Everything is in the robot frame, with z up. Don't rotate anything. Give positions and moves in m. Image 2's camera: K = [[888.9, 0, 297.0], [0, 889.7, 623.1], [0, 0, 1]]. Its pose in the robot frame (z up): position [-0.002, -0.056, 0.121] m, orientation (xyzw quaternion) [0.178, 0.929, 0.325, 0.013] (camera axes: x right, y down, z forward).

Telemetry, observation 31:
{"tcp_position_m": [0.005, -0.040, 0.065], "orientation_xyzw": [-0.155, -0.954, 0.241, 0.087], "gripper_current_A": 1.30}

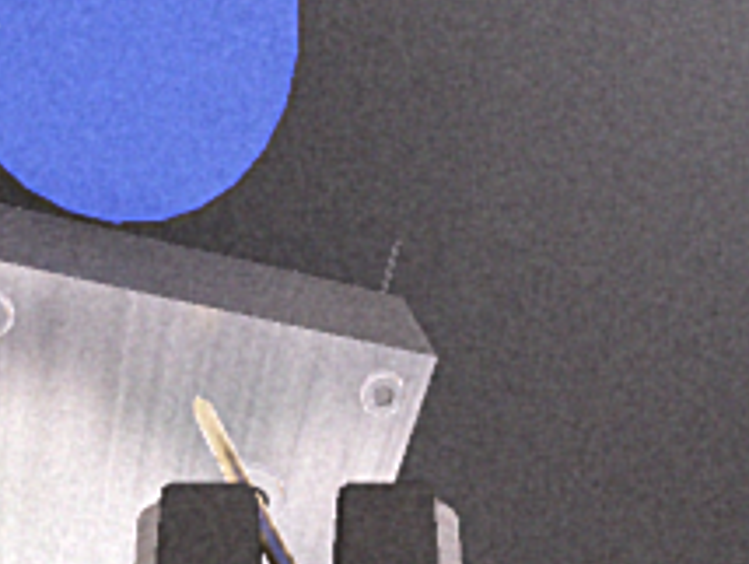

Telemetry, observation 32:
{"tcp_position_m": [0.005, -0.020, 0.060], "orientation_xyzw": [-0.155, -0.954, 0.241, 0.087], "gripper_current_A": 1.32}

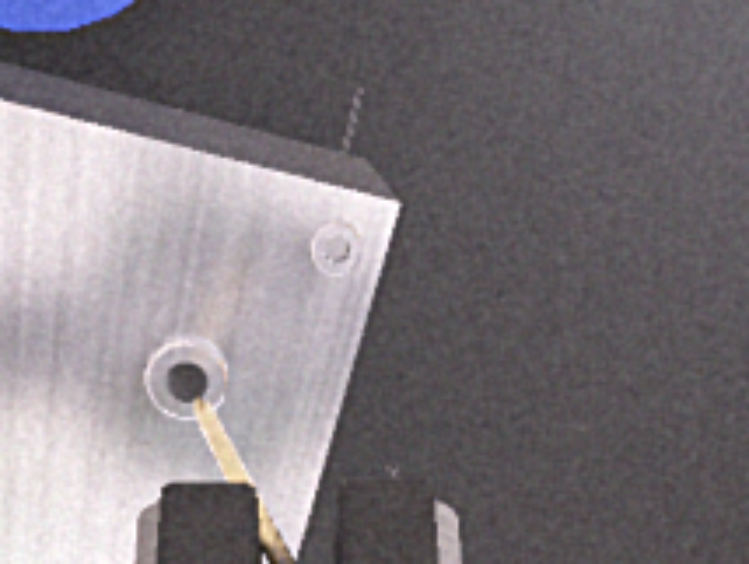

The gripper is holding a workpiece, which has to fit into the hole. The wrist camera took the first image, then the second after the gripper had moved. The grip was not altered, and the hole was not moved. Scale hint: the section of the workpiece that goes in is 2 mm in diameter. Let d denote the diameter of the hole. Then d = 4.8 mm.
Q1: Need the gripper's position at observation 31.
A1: [0.005, -0.040, 0.065]

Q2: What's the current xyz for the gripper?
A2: [0.005, -0.020, 0.060]
